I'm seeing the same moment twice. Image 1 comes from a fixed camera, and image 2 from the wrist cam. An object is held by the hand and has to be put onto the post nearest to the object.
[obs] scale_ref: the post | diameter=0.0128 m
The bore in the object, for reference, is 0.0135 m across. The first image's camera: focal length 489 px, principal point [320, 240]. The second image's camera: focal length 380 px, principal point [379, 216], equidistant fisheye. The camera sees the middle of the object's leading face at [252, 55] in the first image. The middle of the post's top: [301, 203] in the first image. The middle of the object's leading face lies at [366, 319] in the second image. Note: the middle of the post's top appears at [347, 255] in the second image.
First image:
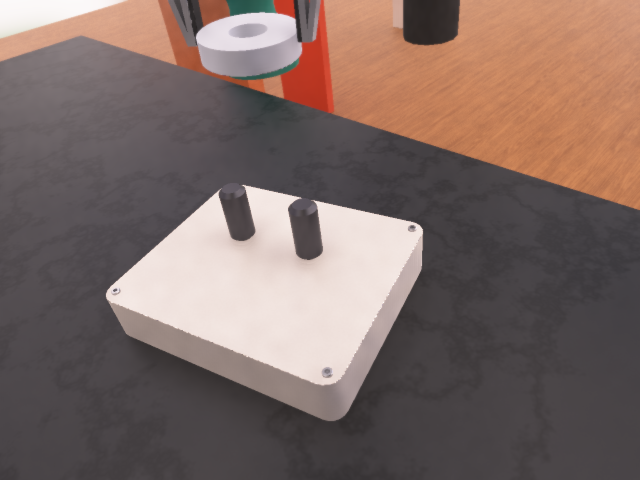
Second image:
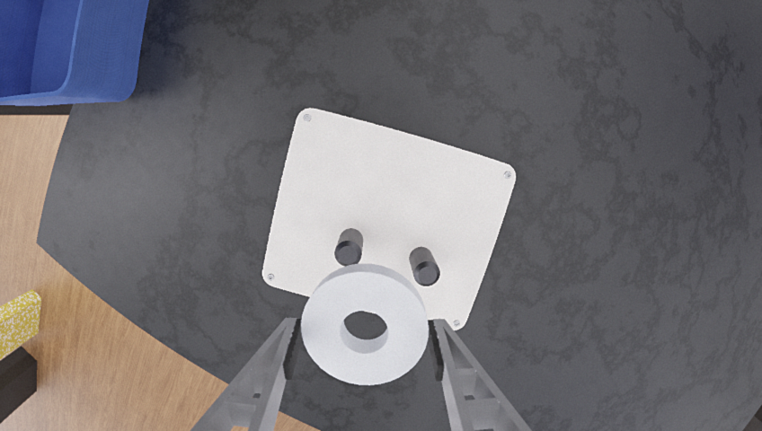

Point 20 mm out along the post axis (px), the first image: [295, 163]
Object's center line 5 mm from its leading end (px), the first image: [249, 40]
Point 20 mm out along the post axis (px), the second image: [344, 270]
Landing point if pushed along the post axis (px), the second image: [368, 255]
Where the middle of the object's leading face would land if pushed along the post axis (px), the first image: [280, 202]

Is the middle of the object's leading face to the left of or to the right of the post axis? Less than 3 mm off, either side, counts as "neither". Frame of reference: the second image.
Right

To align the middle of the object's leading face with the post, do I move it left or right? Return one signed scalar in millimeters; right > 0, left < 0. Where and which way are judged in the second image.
-9.5

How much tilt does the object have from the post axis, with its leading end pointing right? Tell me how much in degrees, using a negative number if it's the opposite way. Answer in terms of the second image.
3

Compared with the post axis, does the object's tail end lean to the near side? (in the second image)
Yes

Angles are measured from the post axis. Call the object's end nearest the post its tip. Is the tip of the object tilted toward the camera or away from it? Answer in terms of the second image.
away
